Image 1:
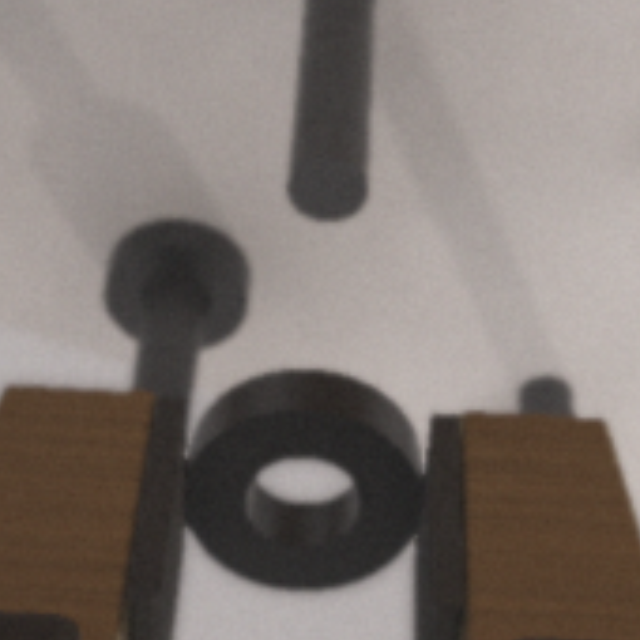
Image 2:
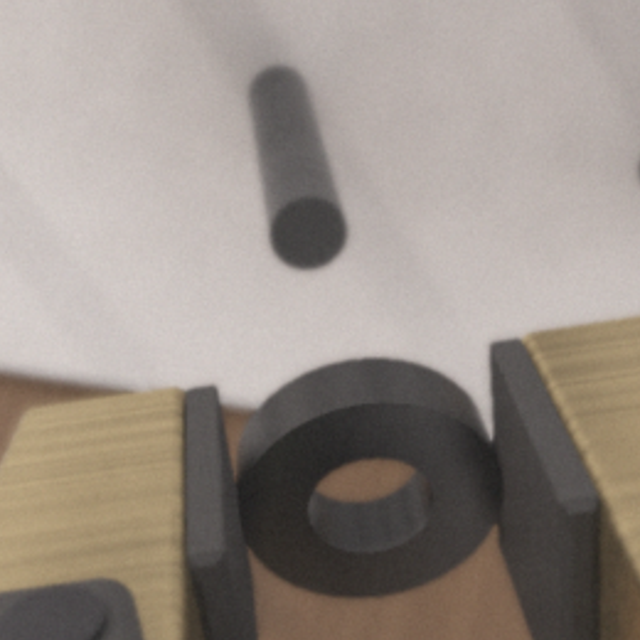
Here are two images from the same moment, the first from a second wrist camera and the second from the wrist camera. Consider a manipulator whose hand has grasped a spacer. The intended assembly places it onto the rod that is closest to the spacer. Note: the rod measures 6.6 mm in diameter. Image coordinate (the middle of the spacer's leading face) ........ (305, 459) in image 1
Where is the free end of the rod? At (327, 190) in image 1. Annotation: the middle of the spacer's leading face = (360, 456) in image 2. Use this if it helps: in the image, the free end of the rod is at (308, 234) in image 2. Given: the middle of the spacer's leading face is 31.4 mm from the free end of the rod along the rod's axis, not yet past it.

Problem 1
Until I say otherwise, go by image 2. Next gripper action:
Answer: Tilt the spacer's back end 6.7° to the near side, pivoting on its leading end. Shift the spacer 2 mm to the near side. Then slide it straight on.
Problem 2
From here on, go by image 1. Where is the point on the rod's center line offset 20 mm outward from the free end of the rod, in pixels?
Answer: (316, 360)
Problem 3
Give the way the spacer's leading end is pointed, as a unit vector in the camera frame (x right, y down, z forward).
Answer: [-0.03, -0.55, 0.83]
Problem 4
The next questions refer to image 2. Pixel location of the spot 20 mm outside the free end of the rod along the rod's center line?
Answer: (333, 349)
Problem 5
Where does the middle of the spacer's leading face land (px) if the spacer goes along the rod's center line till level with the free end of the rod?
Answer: (314, 250)
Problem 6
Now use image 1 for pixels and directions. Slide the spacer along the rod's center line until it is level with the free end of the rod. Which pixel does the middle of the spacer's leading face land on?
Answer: (324, 175)
